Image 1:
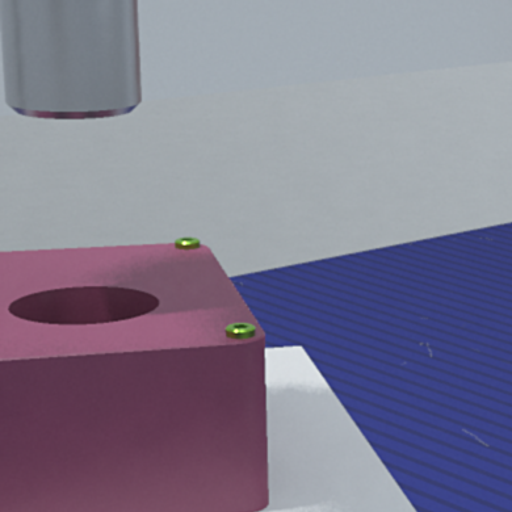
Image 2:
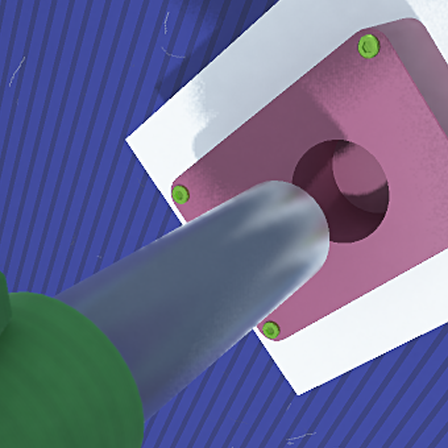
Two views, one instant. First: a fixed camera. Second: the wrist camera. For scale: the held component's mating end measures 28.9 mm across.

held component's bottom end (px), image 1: [74, 109]
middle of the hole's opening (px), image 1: [84, 304]
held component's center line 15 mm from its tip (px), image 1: [70, 41]
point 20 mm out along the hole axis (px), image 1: [79, 218]
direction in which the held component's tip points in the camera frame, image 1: [-0.03, 0.96, 0.29]
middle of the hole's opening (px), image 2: [339, 192]
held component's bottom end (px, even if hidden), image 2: [283, 231]
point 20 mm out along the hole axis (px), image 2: [315, 209]
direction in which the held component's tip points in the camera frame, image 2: [0.42, -0.43, 0.80]
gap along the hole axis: 44.7 mm
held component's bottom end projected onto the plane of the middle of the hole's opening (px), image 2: [341, 191]
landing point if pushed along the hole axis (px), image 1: [85, 305]

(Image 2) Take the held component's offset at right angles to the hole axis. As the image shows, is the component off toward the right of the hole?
Yes

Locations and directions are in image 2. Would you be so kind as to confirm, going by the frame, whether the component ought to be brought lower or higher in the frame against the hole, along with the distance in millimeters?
Lower, 0.7 mm

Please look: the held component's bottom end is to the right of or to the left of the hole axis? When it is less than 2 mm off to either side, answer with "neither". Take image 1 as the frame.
neither

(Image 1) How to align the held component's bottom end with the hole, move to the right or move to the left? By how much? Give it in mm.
0.2 mm left
